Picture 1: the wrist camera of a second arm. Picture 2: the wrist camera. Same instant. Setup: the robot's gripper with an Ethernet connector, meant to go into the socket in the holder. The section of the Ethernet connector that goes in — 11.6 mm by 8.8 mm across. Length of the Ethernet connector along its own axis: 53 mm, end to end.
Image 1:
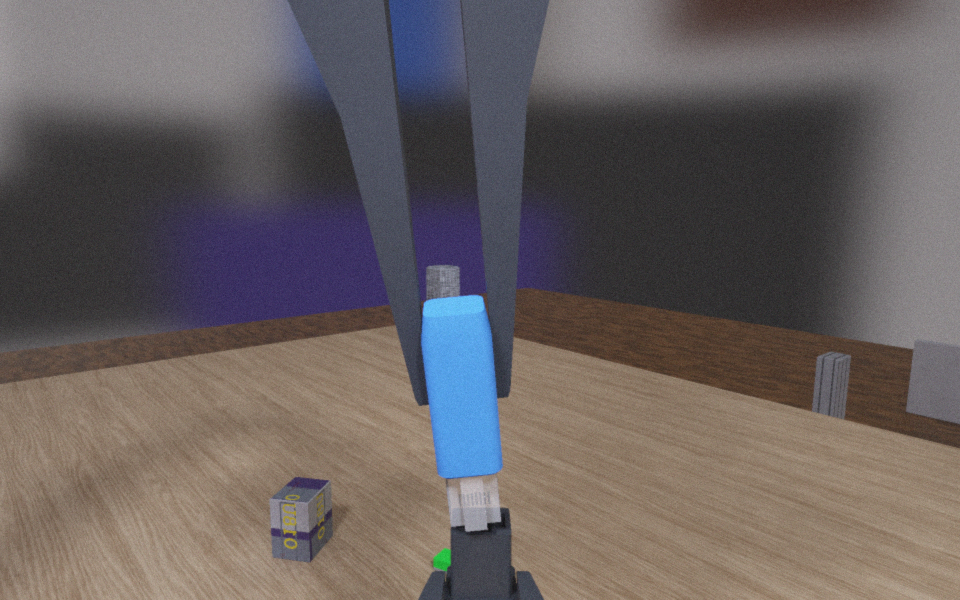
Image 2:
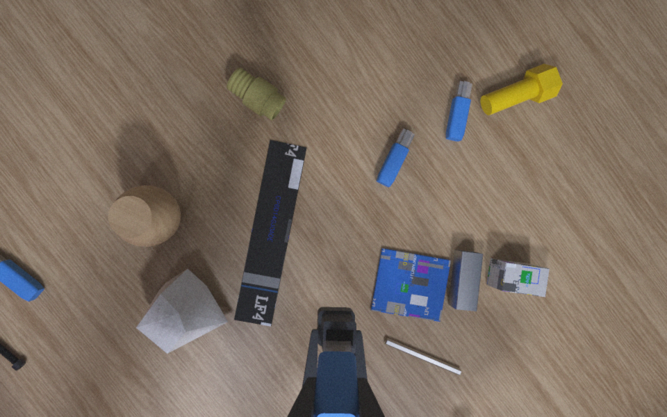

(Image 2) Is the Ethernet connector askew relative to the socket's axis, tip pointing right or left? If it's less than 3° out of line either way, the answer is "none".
Right

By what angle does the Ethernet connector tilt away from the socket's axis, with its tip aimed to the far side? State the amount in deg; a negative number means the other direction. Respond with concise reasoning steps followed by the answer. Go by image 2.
Tip at (337, 348)
30 mm back along its center line: (336, 388)
If it were straight, that would be at (344, 372)
The difference has a component of 13.0 px to the far side
At about 2.8 px/mm, that's 13.0 / 2.8 = 4.6 mm
Its tail end leans asin(4.6 / 30) = 9° that way, so its tip points to the near side
=> -9

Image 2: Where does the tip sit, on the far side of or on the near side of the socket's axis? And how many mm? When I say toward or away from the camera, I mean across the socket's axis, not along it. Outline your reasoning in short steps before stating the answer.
Image 2: tip at (337, 348), socket at (339, 337)
Image 1: tip at (475, 515), socket at (480, 520)
Let g be the gap along the axis, d the offset away from image 2's camera, and s the offset to the right in image 2
s ≈ -2.4 mm
In image 2 it looks 3.6 mm out along the axis: 0.27 g + 0.96 d + 0.02 s = 3.6
In image 1 it looks 1.1 mm out along the axis: 0.89 g - 0.42 d + 0.16 s = 1.1
Solving: g = 3.1 mm, d = 2.9 mm
=> 2.9 mm to the far side
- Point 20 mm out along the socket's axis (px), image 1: (480, 441)
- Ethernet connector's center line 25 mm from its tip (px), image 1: (465, 422)
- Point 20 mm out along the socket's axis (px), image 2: (344, 351)
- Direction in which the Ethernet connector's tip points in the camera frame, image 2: [0.01, -0.17, 0.99]
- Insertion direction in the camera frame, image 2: [-0.08, 0.03, 1.00]
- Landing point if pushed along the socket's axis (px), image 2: (336, 346)
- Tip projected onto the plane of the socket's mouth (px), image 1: (475, 528)
